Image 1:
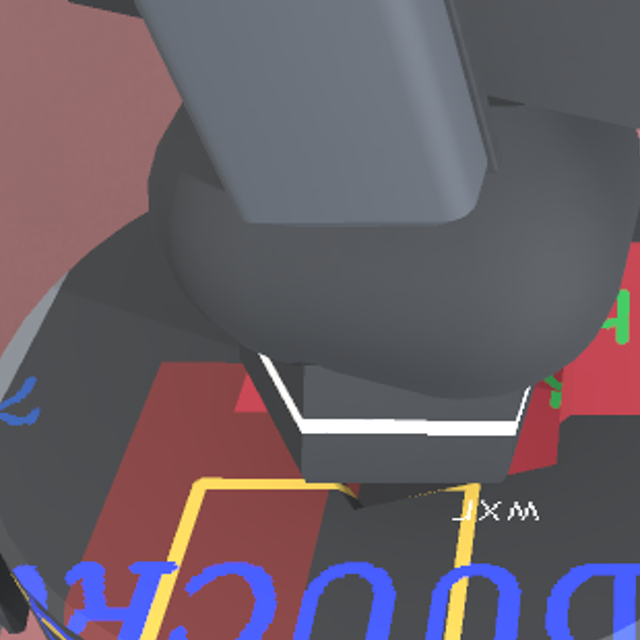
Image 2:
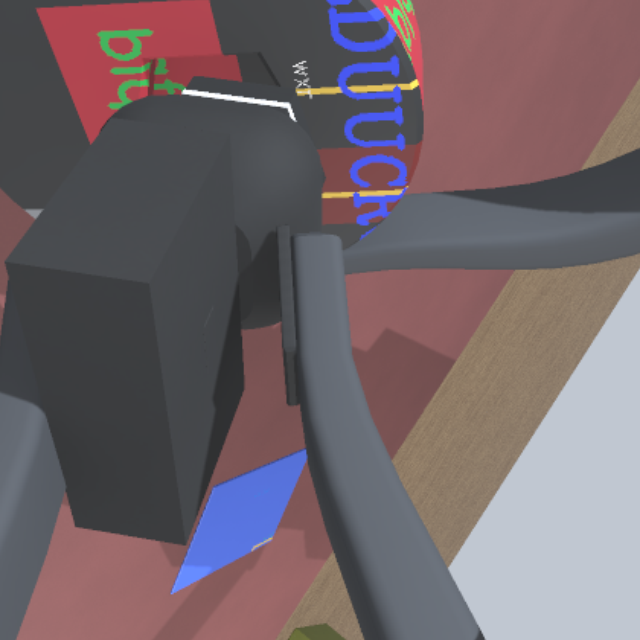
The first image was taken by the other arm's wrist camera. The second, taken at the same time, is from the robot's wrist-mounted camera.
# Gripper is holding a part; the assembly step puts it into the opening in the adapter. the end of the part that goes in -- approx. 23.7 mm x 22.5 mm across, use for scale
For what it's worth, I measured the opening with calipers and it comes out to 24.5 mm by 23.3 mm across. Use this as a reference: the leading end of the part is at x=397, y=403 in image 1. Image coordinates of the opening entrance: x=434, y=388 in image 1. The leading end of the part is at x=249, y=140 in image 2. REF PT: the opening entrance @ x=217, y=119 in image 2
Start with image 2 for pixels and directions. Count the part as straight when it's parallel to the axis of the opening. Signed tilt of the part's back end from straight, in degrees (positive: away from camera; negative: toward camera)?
-7°
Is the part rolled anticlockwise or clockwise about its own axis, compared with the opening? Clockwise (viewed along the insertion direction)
Clockwise
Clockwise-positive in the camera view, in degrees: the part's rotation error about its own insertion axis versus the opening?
7°
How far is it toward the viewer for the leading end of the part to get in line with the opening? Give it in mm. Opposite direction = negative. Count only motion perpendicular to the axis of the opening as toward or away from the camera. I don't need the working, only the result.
0.5
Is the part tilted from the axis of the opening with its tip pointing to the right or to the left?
Right
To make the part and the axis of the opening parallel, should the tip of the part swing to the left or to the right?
Left
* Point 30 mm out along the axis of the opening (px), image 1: x=386, y=60
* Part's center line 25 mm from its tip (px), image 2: x=197, y=242
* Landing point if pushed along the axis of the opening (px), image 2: x=251, y=128
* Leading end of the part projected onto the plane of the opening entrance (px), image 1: x=401, y=427
